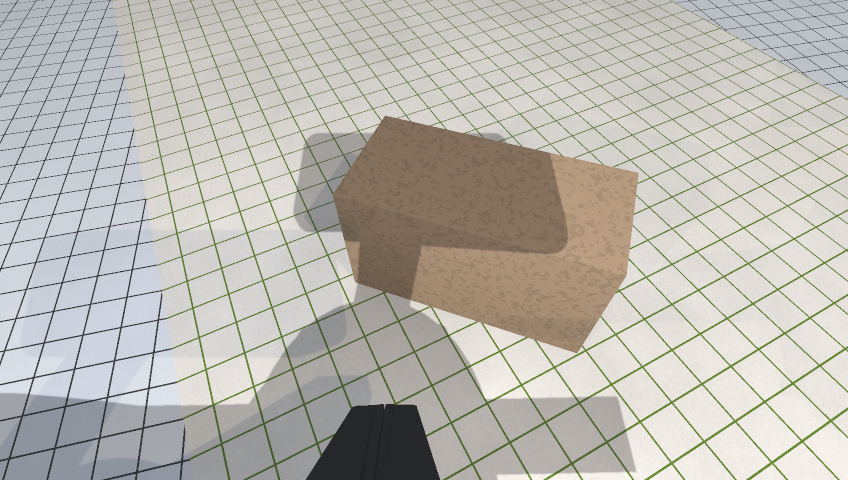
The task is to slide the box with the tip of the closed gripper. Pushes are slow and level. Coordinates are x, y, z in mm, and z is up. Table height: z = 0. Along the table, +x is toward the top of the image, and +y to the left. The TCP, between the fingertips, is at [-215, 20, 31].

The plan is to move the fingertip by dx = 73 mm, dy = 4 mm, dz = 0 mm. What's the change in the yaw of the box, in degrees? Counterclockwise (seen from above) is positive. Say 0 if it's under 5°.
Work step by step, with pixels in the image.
The push goes from [385, 412] to [386, 171].
In the image, it goes mostly up.
The center of mass is at [480, 233]. Projected to the push's height, it's at [483, 214].
The push's line passes left of the center of mass.
Pushing up, left of the center of mass, turns it clockwise.
Answer: -32

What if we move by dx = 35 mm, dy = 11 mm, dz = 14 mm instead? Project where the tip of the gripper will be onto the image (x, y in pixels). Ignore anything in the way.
[342, 240]

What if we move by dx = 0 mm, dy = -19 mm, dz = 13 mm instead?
[480, 392]

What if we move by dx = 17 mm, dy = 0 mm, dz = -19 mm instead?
[394, 370]

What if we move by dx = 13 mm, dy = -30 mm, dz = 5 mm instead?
[521, 345]

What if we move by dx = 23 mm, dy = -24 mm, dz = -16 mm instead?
[481, 341]
